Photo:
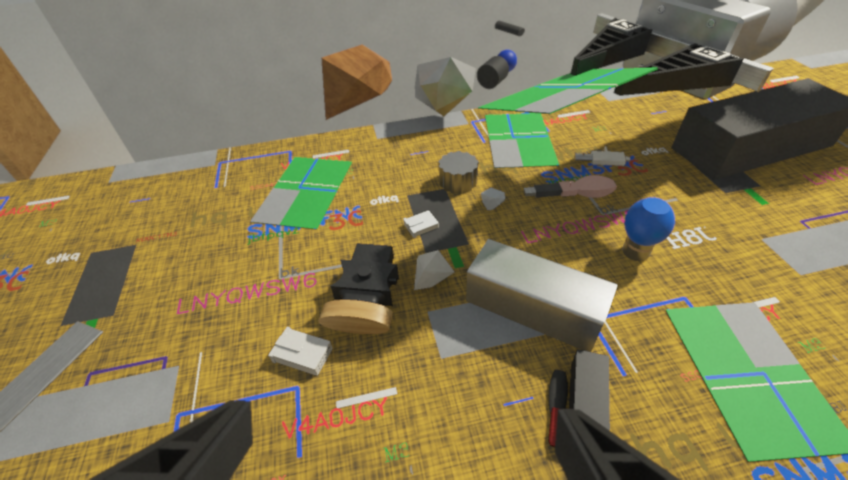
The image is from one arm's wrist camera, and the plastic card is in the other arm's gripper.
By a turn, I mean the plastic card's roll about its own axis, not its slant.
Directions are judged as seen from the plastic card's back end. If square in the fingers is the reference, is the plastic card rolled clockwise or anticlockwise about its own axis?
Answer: Clockwise

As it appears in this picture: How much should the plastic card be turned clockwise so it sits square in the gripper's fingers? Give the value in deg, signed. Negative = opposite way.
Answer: 19.9
